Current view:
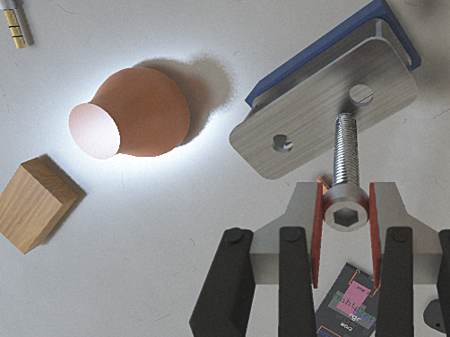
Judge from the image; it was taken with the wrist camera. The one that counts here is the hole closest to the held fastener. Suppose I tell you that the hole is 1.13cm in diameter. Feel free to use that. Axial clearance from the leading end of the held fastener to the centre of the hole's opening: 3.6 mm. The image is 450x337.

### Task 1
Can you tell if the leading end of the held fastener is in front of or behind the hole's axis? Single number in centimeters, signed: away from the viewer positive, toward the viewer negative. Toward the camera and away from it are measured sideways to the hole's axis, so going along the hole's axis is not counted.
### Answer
1.25
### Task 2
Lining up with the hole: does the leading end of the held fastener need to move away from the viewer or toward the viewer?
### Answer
toward
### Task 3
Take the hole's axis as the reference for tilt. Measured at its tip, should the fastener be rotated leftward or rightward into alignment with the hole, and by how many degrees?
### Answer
Rightward, 5°
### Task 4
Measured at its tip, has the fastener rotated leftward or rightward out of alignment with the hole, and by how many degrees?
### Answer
Leftward, 5°
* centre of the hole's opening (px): (361, 95)
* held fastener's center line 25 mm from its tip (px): (346, 152)
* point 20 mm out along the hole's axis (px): (358, 116)
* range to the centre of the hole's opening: 16.1 cm
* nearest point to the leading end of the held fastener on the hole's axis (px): (360, 99)
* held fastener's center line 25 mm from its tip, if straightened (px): (341, 151)
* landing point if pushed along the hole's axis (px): (346, 117)
